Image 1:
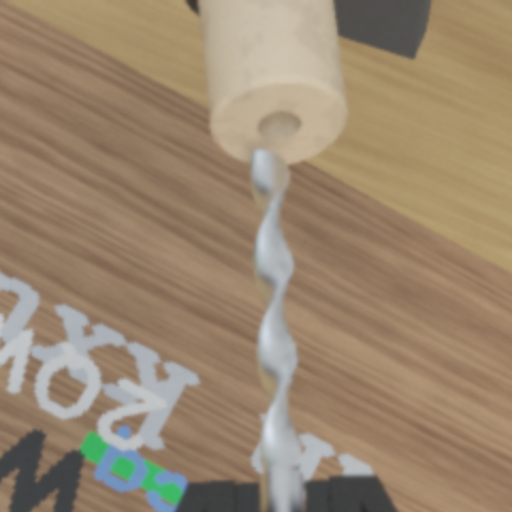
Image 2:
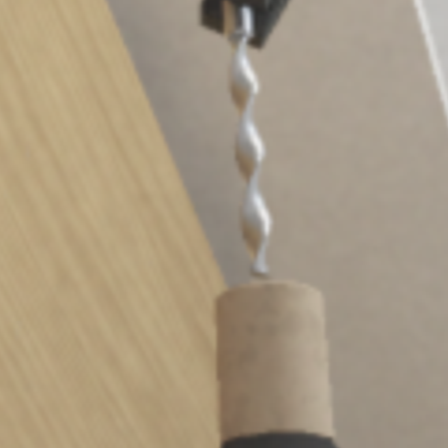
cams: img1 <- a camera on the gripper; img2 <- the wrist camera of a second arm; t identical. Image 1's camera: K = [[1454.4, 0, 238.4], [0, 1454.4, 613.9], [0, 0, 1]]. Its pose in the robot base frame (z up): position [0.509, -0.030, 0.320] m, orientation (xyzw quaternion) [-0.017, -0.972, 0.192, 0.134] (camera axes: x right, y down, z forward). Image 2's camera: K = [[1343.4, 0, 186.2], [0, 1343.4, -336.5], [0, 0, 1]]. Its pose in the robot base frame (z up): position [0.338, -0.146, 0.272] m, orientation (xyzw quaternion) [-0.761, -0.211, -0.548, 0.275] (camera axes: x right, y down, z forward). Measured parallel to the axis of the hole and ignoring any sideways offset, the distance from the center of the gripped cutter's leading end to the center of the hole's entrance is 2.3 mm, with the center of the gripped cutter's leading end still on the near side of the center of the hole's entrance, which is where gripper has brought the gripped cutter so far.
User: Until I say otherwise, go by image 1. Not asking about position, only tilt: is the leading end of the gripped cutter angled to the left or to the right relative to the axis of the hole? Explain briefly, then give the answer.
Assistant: Leading end at (269, 157)
20 mm back along its center line: (278, 391)
If it were straight, that would be at (294, 386)
The difference has a component of 16.1 px to the left
At about 13.62 px/mm, that's 16.1 / 13.62 = 1.2 mm
Its back end leans asin(1.2 / 20) = 3° that way, so its leading end points to the right
=> right

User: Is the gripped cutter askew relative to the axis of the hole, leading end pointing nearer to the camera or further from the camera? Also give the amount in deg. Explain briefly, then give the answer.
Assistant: If it were straight, the gripped cutter would be seen about 54° from end-on
It's seen about 55° from end-on
Its back end leans 55 - 54 = 1° further from the camera, so its leading end points nearer to the camera
=> 1° nearer

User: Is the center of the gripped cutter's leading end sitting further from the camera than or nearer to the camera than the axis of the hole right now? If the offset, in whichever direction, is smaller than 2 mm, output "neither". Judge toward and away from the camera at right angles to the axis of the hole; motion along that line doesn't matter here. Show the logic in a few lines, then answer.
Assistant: Image 1: leading end at (269, 157), hole at (279, 125)
Image 2: leading end at (259, 274), hole at (268, 296)
Let g be the gap along the axis, d the offset away from image 1's camera, and s the offset to the right in image 1
s ≈ -1.1 mm
In image 1 it looks 2.2 mm out along the axis: 0.79 g + 0.61 d = 2.2
In image 2 it looks -0.7 mm across the axis (right is positive): -0.99 d + 0.1 s = -0.7
Solving: g = 2.3 mm, d = 0.6 mm
=> neither
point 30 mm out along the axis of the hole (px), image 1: (318, 476)
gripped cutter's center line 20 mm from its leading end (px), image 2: (243, 90)
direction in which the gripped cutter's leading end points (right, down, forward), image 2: [0.05, 0.72, -0.69]
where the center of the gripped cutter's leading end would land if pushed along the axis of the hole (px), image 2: (261, 299)
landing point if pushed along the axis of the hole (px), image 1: (266, 132)

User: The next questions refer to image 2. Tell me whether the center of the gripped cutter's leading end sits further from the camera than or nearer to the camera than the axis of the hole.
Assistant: further

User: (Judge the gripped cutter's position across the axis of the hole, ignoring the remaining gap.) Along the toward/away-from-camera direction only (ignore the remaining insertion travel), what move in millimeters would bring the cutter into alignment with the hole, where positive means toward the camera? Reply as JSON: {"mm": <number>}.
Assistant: {"mm": 1.0}
